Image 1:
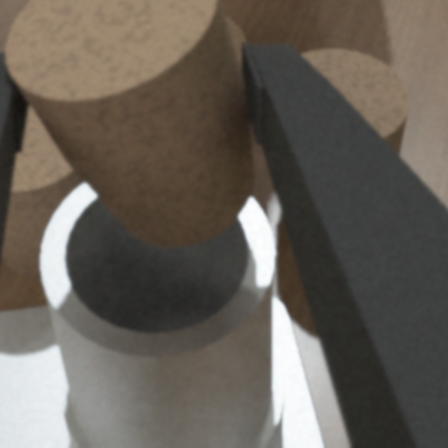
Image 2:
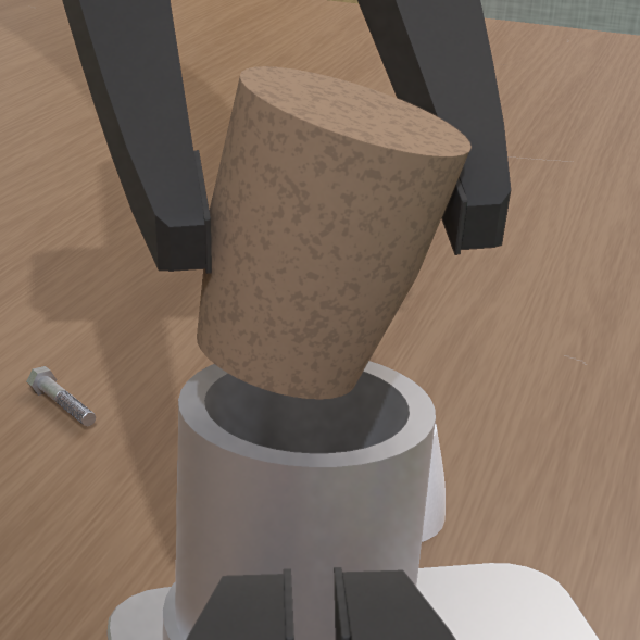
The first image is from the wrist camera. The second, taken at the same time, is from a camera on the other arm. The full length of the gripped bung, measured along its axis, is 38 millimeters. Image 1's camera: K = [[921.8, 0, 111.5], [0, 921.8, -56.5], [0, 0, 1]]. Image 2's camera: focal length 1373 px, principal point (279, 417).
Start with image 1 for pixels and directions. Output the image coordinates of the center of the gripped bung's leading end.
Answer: (184, 185)

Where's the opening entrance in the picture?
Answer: (155, 248)

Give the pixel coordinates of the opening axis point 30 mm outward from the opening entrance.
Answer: (141, 122)

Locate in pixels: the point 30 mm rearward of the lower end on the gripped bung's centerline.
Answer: (126, 56)

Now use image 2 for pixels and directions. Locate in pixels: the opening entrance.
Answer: (307, 403)

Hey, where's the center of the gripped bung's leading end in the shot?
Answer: (276, 357)

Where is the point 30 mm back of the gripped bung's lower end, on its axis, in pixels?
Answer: (338, 164)

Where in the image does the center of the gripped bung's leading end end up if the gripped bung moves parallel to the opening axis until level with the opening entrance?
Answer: (273, 418)

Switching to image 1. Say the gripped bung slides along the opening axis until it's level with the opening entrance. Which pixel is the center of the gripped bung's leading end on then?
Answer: (187, 223)

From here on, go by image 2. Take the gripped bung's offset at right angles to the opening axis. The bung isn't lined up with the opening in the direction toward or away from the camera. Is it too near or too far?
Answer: Too near

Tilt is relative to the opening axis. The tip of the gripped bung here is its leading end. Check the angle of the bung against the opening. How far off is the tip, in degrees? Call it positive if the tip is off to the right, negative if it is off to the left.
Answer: -13.5°

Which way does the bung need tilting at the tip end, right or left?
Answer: Right

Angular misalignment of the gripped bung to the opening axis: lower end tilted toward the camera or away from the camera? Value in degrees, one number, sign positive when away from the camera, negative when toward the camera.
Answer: -1.5

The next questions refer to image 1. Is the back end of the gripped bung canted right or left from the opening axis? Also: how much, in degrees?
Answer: Left, 13.6°
